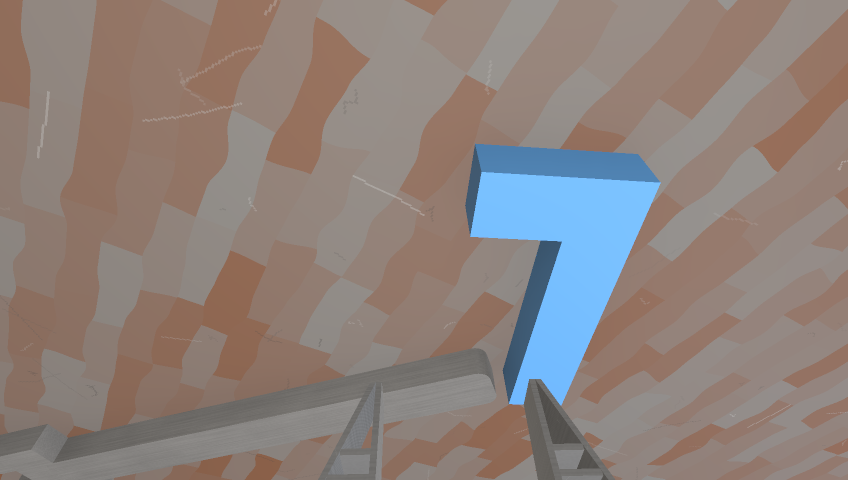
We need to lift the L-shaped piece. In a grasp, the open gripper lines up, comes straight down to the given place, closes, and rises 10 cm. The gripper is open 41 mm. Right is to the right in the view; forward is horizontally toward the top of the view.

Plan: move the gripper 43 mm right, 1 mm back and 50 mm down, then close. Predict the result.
It's held firmly, and lifts cleanly.

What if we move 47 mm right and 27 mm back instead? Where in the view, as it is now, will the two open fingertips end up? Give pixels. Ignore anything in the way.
(533, 440) and (660, 437)

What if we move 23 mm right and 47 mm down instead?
(452, 281) and (564, 279)

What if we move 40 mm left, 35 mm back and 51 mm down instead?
(295, 338) and (395, 337)

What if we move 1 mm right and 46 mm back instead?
(392, 472) and (510, 469)

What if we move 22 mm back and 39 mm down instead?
(390, 338) and (498, 335)
